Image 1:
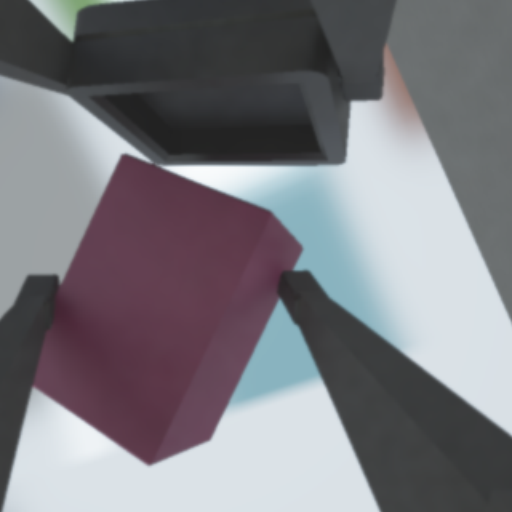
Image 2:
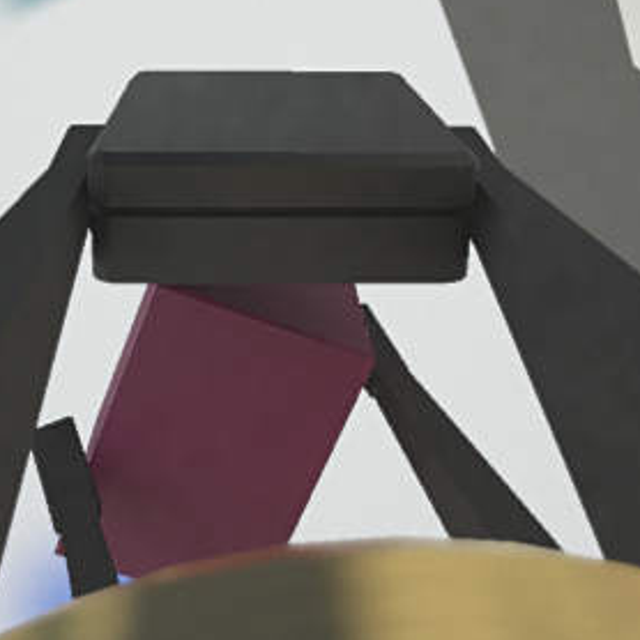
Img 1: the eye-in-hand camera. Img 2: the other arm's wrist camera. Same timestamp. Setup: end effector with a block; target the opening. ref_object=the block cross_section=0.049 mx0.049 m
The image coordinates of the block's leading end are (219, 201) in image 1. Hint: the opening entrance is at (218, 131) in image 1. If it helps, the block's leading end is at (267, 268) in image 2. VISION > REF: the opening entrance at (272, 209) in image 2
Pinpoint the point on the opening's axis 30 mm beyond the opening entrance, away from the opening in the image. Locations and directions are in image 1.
(208, 229)
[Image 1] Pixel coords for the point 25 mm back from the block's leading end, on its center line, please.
(185, 274)
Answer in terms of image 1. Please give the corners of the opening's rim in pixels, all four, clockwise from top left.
(97, 98), (296, 86), (321, 158), (168, 160)
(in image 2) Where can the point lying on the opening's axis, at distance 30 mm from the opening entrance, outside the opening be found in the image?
(270, 330)
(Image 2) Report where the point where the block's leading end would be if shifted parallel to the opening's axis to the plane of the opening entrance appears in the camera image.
(268, 193)
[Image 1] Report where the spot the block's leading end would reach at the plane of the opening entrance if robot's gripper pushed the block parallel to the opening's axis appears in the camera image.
(226, 142)
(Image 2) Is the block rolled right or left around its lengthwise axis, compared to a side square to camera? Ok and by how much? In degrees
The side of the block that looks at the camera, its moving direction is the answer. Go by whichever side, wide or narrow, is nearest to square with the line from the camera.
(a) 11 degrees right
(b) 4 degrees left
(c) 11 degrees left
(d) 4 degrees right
a
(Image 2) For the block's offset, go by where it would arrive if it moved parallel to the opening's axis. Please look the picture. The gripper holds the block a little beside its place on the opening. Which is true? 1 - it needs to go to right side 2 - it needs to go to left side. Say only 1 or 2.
1
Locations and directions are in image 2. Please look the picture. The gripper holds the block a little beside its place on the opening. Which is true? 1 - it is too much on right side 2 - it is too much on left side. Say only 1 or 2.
2
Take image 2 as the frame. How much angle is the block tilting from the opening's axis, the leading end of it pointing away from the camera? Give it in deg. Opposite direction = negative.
1
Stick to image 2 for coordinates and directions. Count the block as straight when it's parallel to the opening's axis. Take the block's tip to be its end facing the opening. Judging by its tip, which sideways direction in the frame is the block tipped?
Right
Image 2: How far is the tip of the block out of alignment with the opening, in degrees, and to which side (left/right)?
20 degrees, right
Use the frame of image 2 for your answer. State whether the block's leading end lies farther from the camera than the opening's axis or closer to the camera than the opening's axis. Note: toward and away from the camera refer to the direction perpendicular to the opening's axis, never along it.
Farther
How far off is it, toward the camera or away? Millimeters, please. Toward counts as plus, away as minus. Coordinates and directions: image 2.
-9.8 mm
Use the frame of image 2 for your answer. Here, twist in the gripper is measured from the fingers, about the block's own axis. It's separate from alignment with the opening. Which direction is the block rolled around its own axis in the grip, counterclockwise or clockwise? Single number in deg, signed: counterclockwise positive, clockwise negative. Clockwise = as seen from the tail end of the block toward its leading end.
29
